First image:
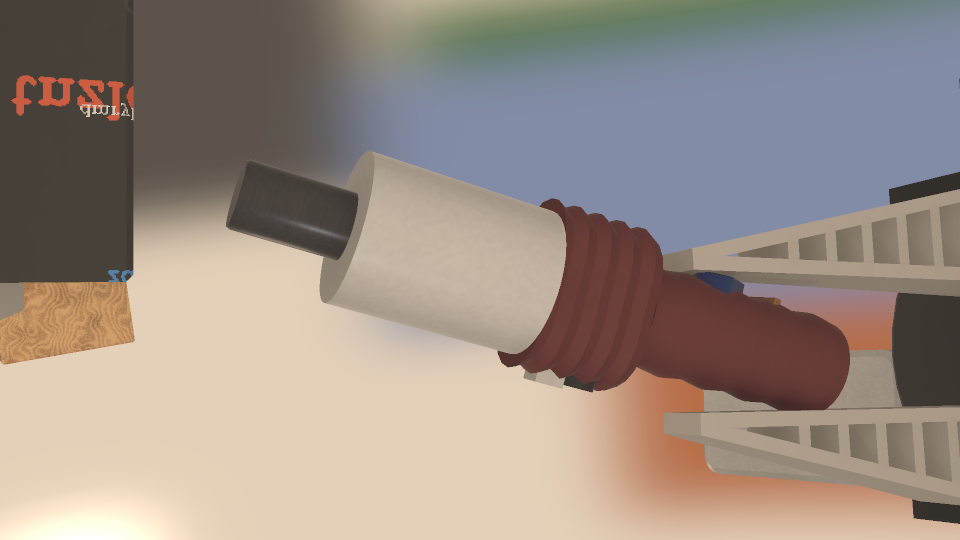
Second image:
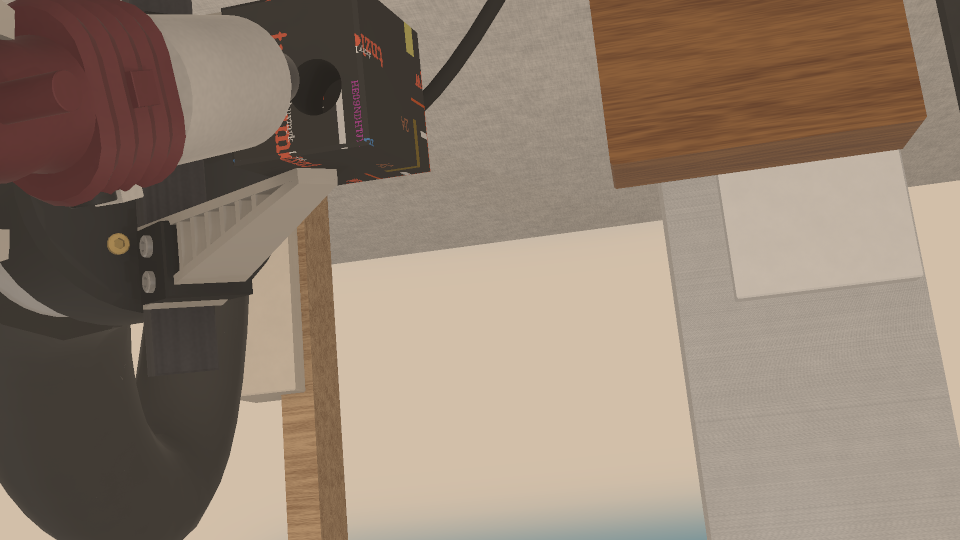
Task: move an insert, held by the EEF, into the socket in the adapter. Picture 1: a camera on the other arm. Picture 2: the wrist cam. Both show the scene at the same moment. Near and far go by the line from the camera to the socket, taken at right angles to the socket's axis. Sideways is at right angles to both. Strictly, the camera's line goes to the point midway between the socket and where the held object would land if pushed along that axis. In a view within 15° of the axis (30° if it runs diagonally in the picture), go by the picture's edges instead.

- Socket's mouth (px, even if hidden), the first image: (122, 179)
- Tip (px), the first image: (236, 193)
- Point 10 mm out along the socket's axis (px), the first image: (215, 182)
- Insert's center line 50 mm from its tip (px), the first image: (610, 306)
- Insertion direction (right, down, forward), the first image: [-0.92, 0.00, -0.40]
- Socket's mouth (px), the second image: (315, 87)
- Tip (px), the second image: (276, 78)
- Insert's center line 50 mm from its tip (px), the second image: (53, 103)
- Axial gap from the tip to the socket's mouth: 12.2 mm
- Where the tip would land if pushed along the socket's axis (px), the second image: (310, 95)
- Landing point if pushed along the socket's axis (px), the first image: (123, 190)
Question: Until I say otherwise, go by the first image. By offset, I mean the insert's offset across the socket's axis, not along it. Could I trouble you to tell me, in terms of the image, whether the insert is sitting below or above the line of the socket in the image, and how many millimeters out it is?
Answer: Below, 1.2 mm
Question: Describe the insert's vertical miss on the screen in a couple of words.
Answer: Too far down
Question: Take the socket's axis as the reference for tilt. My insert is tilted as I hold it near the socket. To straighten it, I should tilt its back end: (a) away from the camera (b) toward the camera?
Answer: a
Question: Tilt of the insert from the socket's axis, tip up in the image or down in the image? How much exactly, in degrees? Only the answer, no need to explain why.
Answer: Up, 15.7 degrees
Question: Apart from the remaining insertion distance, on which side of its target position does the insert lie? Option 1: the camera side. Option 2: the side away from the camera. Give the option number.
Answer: 1
